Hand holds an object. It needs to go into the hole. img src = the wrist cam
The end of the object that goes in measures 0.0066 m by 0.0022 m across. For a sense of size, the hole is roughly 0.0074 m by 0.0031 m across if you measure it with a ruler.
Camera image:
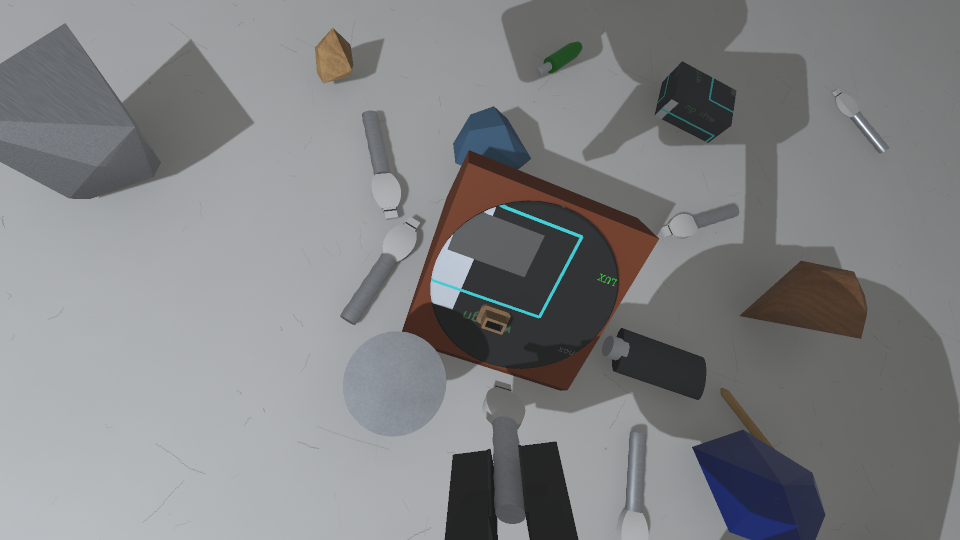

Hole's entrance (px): x=494, y=326
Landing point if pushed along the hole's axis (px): x=498, y=346
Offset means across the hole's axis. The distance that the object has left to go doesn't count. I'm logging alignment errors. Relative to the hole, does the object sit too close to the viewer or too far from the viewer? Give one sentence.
It sits too far from the viewer.
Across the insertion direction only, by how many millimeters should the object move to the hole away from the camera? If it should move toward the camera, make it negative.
-11.2 mm
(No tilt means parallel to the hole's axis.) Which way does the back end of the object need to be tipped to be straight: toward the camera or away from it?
The back end needs to be tipped away from the camera.
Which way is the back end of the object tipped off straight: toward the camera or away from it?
The back end is tipped toward the camera.
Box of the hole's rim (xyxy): [485, 320, 503, 331]
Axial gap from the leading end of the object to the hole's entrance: 26.2 mm
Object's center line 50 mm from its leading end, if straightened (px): x=512, y=492
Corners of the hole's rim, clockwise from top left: x=487, y=320, x=503, y=326, x=500, y=331, x=485, y=326
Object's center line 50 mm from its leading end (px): x=508, y=477
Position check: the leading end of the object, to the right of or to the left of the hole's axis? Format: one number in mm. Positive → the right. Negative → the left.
1.3
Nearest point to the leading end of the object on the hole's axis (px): x=497, y=362
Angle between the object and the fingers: 0°
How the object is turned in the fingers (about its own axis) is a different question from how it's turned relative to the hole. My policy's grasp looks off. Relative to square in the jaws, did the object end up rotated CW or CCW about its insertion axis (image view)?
CW
